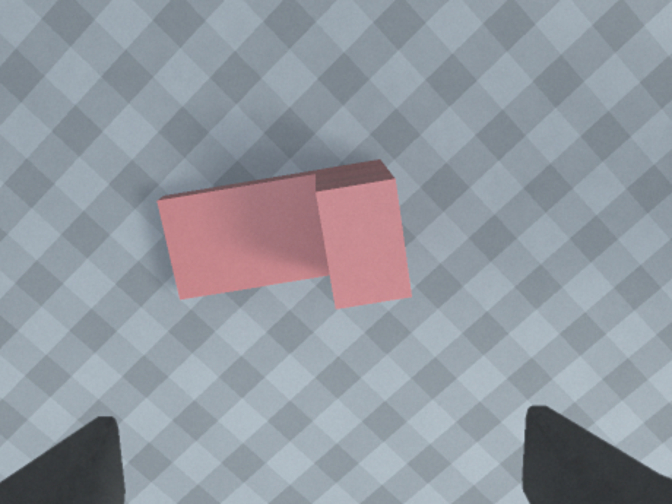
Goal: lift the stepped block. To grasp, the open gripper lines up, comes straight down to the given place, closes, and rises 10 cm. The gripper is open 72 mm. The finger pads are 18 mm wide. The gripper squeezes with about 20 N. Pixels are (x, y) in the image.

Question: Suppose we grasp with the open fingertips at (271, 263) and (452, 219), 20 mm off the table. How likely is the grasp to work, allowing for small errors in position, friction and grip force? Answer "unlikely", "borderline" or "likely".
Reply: likely
